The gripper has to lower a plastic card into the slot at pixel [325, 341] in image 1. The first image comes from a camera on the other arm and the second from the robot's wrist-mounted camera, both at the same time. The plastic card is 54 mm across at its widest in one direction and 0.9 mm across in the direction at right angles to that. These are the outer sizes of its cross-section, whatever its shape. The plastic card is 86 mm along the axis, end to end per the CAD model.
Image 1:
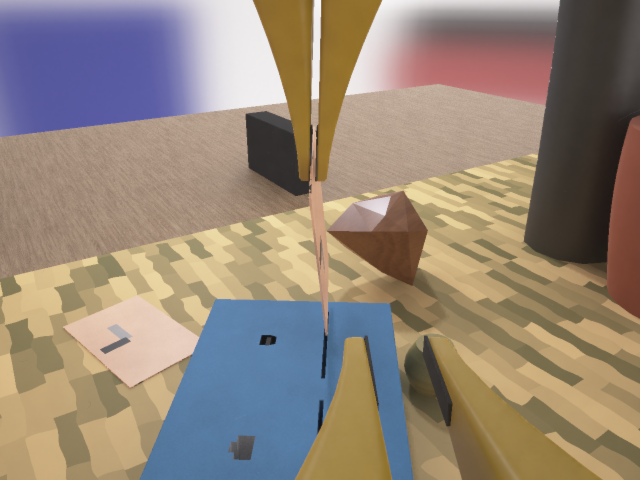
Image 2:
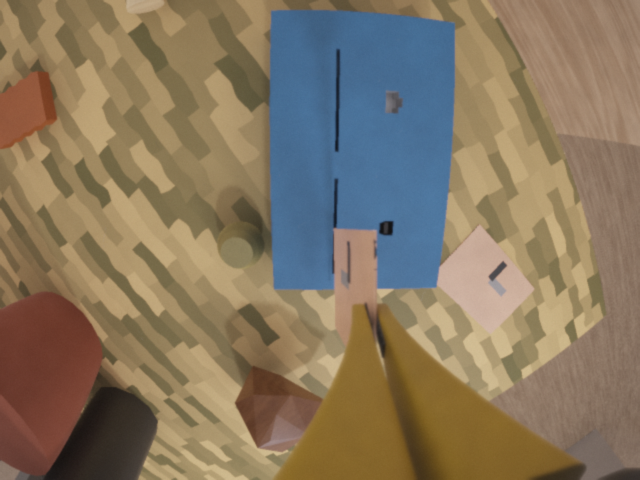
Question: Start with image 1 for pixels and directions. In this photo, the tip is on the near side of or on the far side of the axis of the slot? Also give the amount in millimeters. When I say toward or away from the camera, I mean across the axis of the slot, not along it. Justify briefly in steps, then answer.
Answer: Image 1: tip at (327, 295), slot at (325, 341)
Image 2: tip at (335, 278), slot at (335, 228)
Let g be the gap along the axis, d the offset away from image 1's camera, and s the offset to the right in image 1
s ≈ 0.8 mm
In image 1 it looks 24.3 mm out along the axis: 0.81 g + 0.59 d = 24.3
In image 2 it looks 26.7 mm out along the axis: 0.3 g + 0.93 d - 0.2 s = 26.7
Solving: g = 11.7 mm, d = 25.1 mm
=> 25.1 mm to the far side
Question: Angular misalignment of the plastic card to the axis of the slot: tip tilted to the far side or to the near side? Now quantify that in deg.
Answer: 16 degrees to the far side
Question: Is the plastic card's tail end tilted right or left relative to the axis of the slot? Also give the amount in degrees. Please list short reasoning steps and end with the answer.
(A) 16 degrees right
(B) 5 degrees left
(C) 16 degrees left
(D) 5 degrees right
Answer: Tip at (327, 295)
50 mm back along its center line: (319, 223)
If it were straight, that would be at (327, 207)
The difference has a component of 8.3 px left
At about 2.08 px/mm, that's 8.3 / 2.08 = 4.0 mm
Its tail end leans asin(4.0 / 50) = 5° that way, so its tip points right
=> B
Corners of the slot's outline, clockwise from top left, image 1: (325, 312), (328, 312), (325, 377), (321, 377)
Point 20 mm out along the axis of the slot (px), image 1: (325, 307)
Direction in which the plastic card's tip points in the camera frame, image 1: [0.08, 0.74, 0.66]
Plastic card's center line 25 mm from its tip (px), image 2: (342, 286)
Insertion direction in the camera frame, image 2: [-0.03, -0.32, 0.95]
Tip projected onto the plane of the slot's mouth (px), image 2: (333, 269)
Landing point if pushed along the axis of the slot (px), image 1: (327, 313)
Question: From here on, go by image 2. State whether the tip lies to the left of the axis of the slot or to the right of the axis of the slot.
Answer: Left
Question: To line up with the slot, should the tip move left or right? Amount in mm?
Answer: 5.0 mm right
